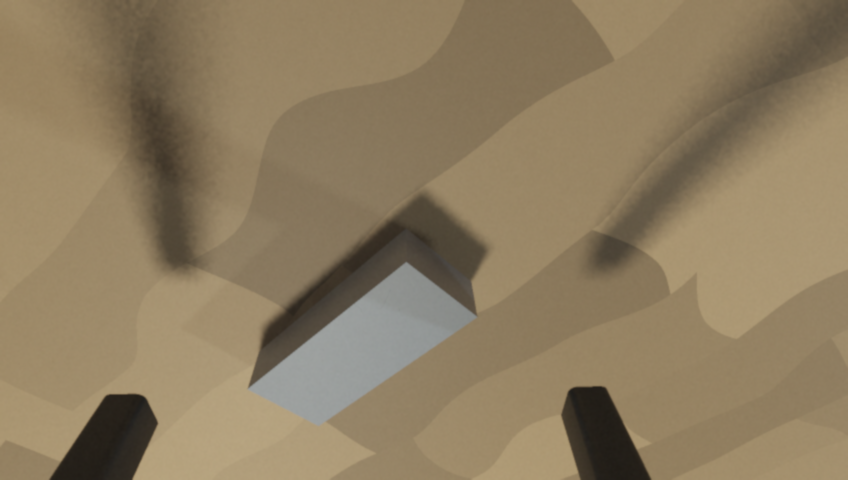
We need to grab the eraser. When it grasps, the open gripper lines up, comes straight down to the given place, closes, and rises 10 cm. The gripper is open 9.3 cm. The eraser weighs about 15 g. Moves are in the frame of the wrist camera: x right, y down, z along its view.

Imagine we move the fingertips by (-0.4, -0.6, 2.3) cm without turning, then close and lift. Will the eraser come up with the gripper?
Yes

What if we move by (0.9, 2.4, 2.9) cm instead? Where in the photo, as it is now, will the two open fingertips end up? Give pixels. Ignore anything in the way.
(241, 461) and (568, 454)
